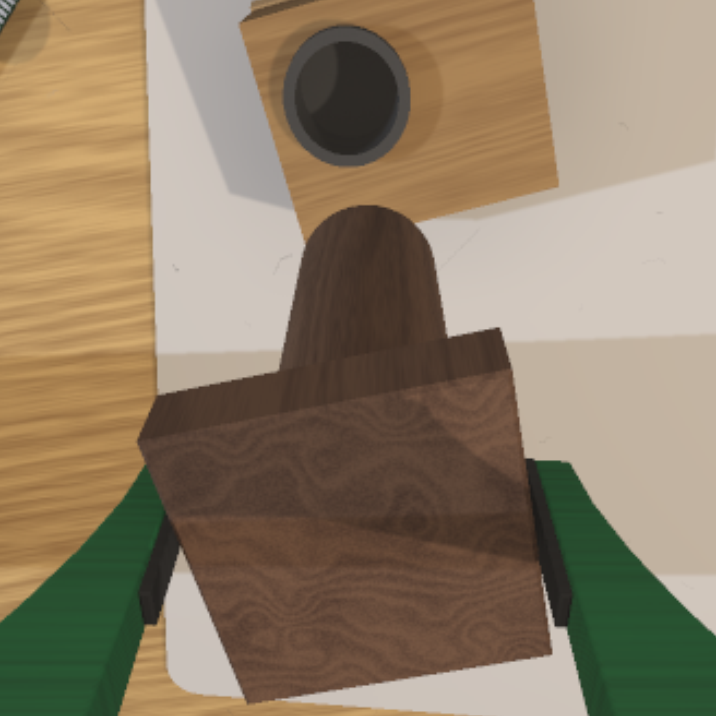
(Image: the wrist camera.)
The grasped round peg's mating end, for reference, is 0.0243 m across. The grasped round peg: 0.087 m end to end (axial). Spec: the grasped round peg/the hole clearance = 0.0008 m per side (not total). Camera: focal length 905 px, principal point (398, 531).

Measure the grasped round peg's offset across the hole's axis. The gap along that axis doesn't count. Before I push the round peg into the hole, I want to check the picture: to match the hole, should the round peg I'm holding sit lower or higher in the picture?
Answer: higher
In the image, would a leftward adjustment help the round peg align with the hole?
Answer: Yes
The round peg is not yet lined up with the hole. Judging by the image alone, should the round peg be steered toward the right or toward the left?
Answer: Toward the left
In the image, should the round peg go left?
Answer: Yes
